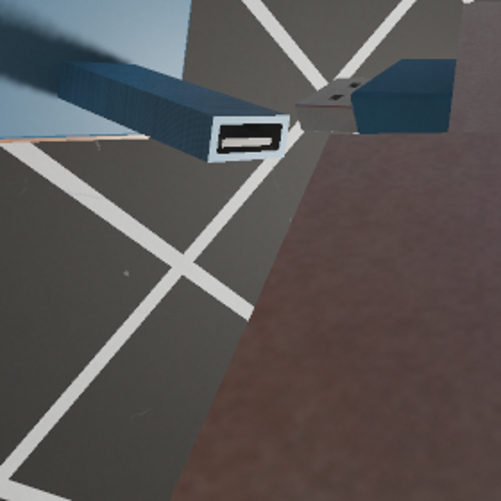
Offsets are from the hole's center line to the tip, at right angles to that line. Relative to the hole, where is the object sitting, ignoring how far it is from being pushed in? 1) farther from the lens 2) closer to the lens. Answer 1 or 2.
1

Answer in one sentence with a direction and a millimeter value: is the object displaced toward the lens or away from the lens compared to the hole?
It is displaced 2 mm away from the lens.

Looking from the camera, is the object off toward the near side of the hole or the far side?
Far side

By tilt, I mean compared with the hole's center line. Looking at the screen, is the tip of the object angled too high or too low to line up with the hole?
Too low

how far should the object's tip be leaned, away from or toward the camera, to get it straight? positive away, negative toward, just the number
+8°

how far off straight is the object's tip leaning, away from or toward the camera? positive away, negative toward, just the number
-8°

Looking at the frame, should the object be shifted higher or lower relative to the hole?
Lower

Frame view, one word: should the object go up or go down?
down

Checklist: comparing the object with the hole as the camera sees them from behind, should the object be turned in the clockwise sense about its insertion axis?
Yes

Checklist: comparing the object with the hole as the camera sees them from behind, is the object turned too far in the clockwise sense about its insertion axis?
No

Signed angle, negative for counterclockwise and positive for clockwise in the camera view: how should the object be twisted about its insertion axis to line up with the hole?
22°
